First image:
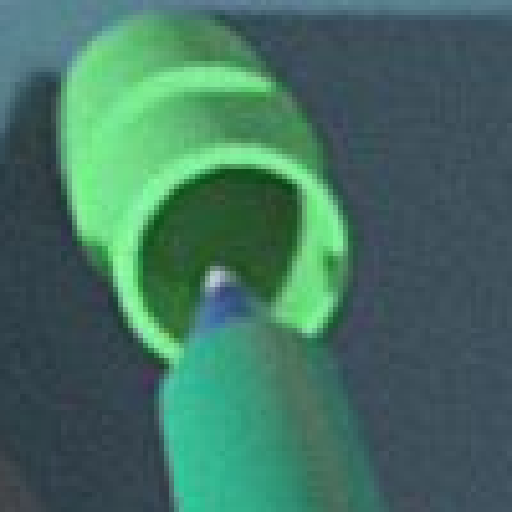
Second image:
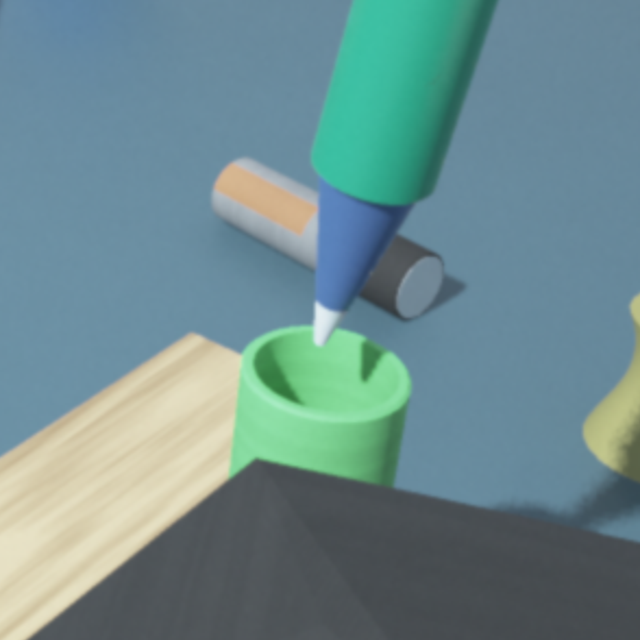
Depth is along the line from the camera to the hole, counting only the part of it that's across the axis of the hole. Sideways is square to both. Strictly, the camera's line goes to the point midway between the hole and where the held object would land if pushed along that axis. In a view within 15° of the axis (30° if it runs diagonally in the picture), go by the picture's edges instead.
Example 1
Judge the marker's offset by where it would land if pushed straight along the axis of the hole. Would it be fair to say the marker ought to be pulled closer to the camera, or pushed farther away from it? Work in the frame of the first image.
pushed
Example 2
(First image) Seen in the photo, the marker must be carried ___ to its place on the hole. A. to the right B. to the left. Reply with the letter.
A
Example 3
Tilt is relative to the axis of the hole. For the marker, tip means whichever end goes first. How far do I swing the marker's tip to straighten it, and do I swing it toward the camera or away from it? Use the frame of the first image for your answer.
7°, away from the camera
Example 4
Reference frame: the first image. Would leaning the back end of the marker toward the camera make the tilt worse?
No
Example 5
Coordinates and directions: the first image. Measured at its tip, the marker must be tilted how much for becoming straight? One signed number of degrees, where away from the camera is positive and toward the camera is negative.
+7°
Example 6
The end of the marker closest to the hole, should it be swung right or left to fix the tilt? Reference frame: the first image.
It should be swung left.
